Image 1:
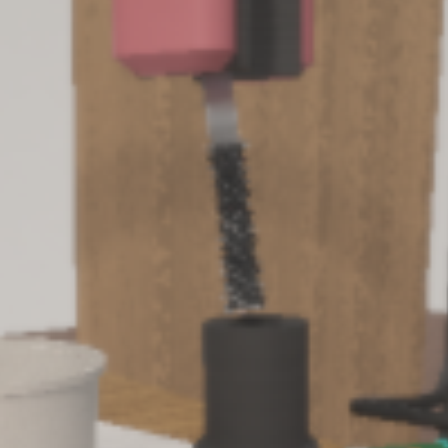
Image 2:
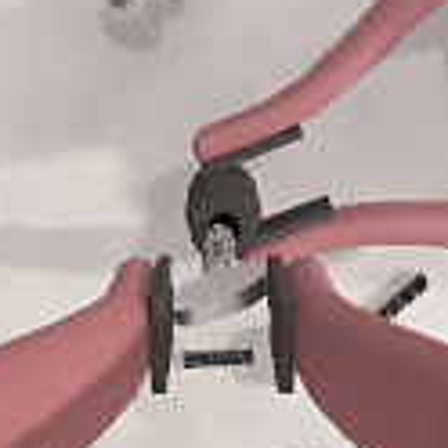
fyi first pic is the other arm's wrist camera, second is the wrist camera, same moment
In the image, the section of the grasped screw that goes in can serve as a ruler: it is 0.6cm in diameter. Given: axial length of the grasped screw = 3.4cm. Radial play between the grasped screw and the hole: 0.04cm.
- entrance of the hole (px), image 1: (254, 321)
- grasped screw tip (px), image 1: (246, 309)
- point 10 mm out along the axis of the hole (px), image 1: (254, 245)
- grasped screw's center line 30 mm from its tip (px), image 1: (217, 78)
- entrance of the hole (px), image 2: (223, 229)
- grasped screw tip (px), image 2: (218, 239)
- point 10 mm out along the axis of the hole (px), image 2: (224, 240)
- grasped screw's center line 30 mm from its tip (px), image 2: (219, 299)
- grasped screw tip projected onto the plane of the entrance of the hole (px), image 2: (218, 237)
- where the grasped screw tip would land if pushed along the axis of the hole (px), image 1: (246, 319)

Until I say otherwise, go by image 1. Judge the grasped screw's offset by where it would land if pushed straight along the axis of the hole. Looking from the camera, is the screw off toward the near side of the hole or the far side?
Far side

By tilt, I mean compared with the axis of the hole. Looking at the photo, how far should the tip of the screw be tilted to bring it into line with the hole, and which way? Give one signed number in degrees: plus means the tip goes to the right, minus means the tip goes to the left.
-6°

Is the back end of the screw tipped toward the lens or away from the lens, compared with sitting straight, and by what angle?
Away from the lens, 2°

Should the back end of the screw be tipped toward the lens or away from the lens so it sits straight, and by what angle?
Toward the lens, 2°
